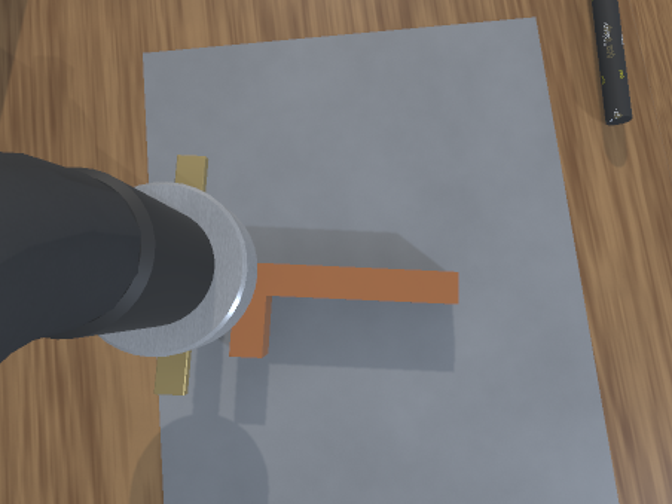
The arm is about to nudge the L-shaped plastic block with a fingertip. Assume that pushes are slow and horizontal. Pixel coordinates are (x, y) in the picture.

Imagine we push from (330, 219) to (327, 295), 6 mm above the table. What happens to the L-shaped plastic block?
It slides along with almost no turn.
